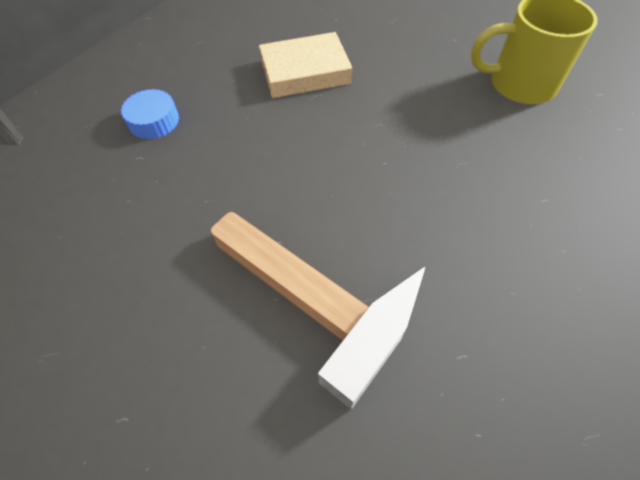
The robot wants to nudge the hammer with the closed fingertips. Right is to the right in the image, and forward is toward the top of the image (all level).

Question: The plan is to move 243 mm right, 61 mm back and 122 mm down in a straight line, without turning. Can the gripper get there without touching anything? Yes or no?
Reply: No
